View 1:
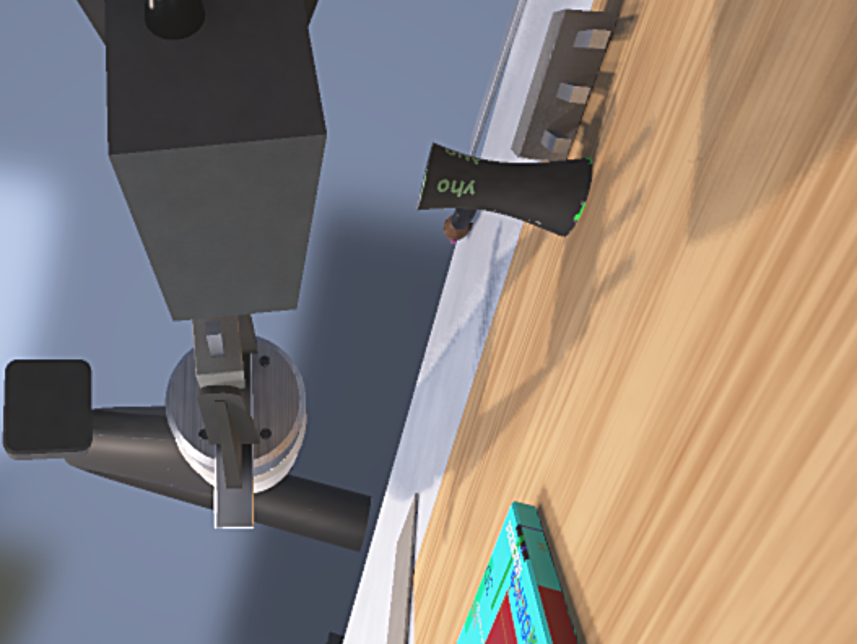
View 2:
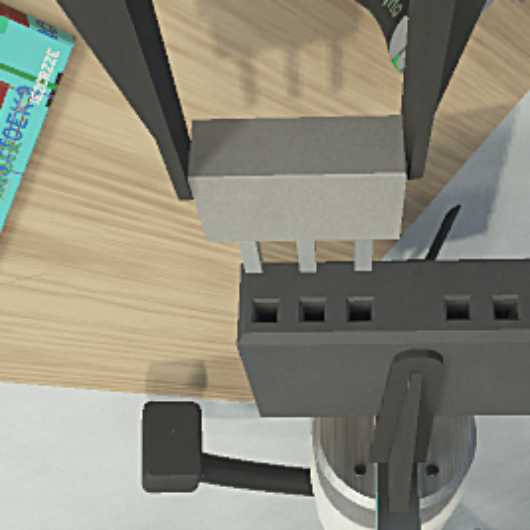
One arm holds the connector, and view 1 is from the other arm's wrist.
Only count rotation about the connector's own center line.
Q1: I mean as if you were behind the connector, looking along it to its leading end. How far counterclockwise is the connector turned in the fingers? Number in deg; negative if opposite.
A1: -5

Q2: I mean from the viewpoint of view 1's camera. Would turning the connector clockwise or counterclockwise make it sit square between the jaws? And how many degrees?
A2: clockwise, 5°

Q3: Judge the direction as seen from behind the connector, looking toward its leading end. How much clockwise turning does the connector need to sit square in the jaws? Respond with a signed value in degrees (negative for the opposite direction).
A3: -5
